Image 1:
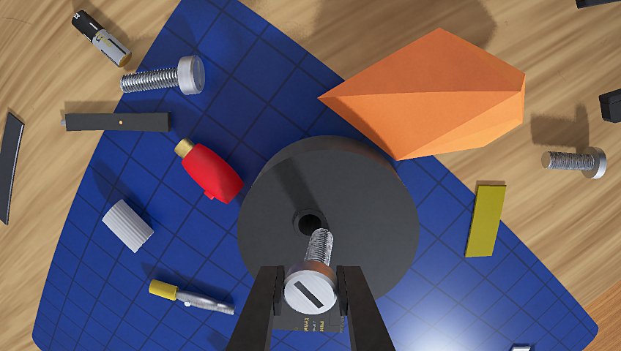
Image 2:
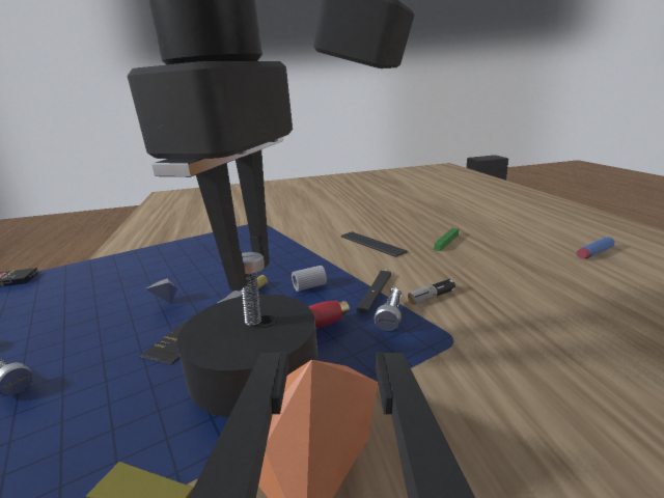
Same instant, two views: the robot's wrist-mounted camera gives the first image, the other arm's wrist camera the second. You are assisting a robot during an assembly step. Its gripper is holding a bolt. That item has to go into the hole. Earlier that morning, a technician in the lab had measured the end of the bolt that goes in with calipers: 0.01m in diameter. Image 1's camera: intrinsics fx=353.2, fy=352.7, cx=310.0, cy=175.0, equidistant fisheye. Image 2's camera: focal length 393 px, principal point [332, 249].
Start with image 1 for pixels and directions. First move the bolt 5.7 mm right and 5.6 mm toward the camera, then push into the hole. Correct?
Not yet. That move goes the wrong way. Tilt the bolt's back end 5° right, pivoting on its tip. Move the bolt 5.7 mm left and 5.6 mm toward the camera. Then push it straight in.
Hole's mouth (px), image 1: [310, 225]
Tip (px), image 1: [322, 237]
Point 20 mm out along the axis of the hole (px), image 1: [307, 247]
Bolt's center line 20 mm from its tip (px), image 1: [317, 260]
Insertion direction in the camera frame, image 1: [0.04, -0.30, 0.95]
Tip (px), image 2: [253, 322]
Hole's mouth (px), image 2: [265, 319]
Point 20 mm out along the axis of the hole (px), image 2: [261, 291]
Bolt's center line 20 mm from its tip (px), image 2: [250, 292]
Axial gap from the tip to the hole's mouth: 0.6 mm
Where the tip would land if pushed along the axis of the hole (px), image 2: [253, 322]
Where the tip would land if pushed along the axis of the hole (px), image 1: [322, 237]
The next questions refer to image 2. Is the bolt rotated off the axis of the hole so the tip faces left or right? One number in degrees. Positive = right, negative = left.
-3
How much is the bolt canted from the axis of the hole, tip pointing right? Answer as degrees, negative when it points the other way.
-3
